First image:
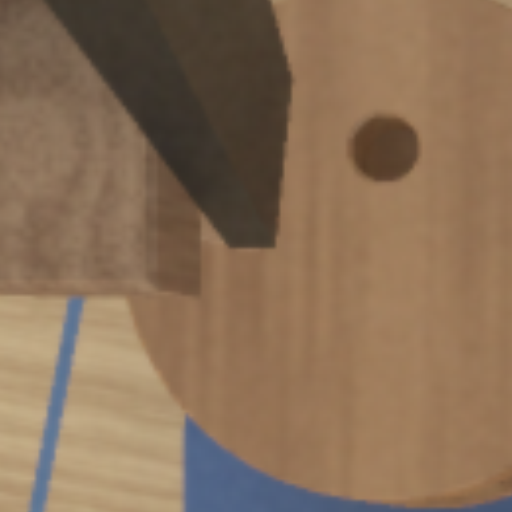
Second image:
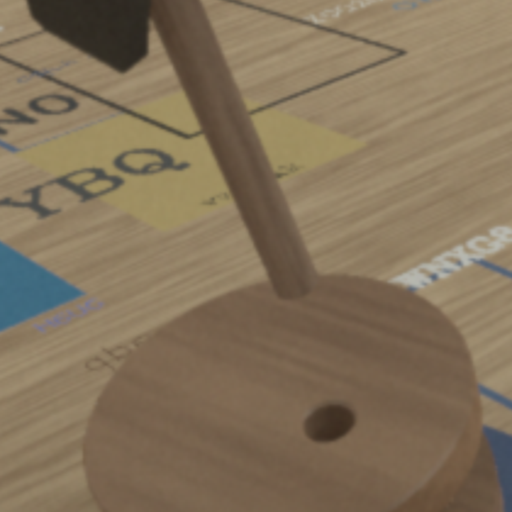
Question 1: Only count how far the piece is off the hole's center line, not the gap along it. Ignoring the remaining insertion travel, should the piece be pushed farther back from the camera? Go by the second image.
No.
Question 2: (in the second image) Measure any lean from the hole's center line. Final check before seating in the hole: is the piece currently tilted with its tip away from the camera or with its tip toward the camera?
It is tilted with its tip 2° toward the camera.
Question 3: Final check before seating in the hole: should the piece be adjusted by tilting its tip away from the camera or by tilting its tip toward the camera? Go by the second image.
It should be adjusted by tilting its tip 2° away from the camera.
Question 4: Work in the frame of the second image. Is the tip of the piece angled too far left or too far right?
Too far right
